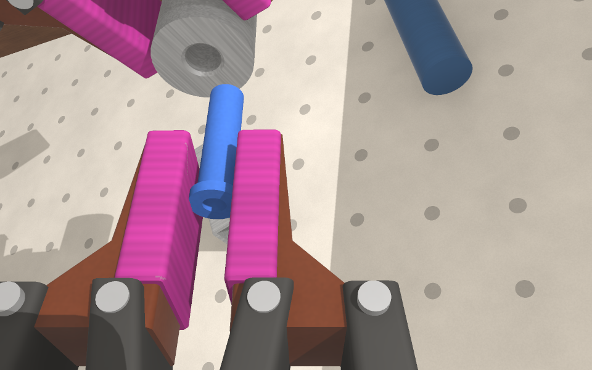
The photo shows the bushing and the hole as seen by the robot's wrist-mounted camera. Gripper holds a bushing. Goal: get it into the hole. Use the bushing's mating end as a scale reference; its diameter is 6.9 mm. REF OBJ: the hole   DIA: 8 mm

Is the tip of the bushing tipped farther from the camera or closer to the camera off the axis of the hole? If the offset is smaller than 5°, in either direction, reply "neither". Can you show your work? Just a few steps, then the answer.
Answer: If it were straight, the bushing would be seen about 44° from end-on
It's seen about 45° from end-on
Its tail end leans 45 - 44 = 1° farther from the camera, so its tip points closer to the camera
=> neither
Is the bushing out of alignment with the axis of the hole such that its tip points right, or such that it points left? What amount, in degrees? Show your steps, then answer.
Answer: Tip at (227, 96)
20 mm back along its center line: (218, 172)
If it were straight, that would be at (219, 172)
The difference has a component of 1.3 px left
At about 5.46 px/mm, that's 1.3 / 5.46 = 0.2 mm
Its tail end leans asin(0.2 / 20) = 1° that way, so its tip points right
=> 1° right
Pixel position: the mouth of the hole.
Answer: (202, 60)
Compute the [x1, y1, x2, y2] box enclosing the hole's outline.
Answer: [184, 45, 221, 74]
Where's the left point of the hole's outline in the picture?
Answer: (184, 57)
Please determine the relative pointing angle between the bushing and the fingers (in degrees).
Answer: 0
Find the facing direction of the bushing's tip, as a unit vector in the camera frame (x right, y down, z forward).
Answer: [0.01, -0.80, 0.59]
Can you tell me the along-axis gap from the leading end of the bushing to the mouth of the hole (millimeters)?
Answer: 11.3
